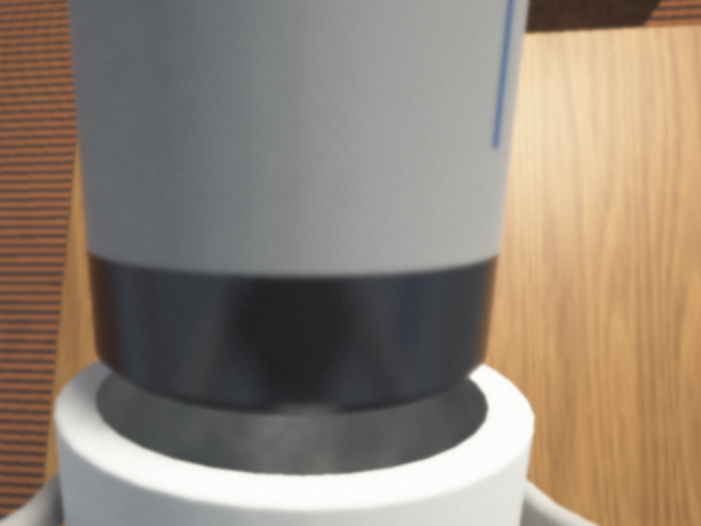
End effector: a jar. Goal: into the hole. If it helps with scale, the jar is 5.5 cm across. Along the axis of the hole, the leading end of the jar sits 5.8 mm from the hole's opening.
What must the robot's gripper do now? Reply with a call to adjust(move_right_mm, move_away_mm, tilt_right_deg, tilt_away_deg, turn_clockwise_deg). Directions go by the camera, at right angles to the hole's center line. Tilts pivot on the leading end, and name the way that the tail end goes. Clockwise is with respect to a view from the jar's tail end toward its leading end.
adjust(0.3, 0.3, 0, 0, 0)
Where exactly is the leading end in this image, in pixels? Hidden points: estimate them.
[287, 346]
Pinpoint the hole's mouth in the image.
[289, 382]
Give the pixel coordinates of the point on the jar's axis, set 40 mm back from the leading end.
[292, 49]
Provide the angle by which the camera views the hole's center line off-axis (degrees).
70 degrees
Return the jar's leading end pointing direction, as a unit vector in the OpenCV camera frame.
[0.00, 0.96, 0.28]
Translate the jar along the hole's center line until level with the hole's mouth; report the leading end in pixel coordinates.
[287, 383]
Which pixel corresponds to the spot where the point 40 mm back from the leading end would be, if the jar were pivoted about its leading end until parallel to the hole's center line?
[292, 49]
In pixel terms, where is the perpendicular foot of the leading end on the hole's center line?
[289, 346]
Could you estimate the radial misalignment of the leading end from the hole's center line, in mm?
0 mm
